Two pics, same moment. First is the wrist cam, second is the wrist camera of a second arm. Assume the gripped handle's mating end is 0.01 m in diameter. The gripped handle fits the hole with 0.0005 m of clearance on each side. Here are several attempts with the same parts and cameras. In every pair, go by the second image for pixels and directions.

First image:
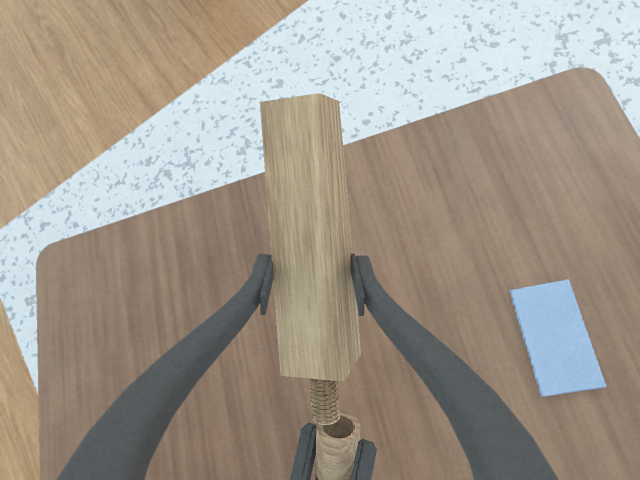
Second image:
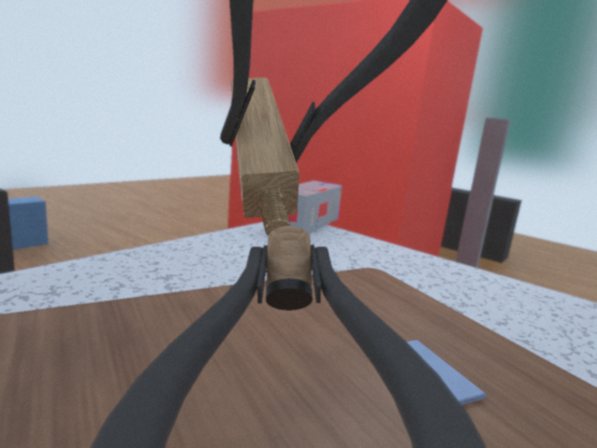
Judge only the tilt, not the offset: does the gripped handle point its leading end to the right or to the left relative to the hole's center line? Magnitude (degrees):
9° right
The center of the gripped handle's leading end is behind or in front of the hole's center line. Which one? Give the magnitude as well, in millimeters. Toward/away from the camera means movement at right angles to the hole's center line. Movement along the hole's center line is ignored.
1.3 mm in front
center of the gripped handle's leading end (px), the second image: [278, 229]

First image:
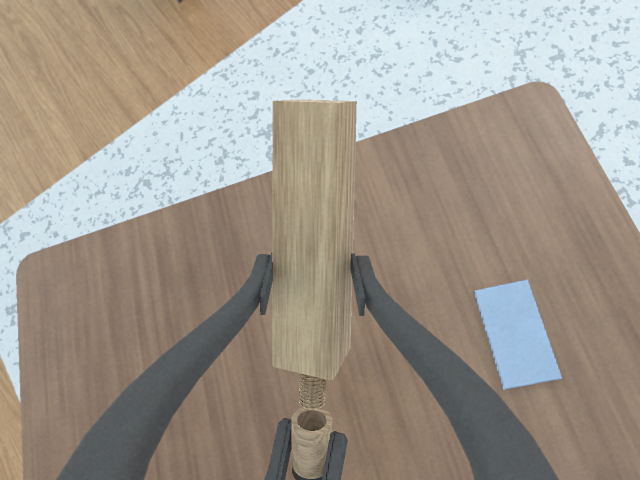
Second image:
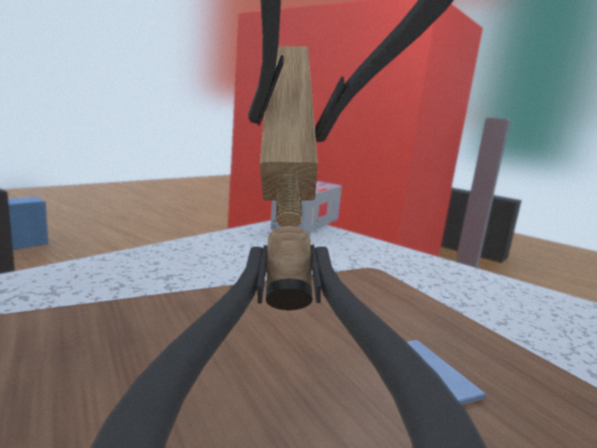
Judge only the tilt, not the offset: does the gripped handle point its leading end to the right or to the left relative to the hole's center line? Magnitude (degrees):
0°
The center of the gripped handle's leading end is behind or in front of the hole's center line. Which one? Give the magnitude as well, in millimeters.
0.0 mm
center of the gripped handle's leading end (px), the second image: [289, 221]
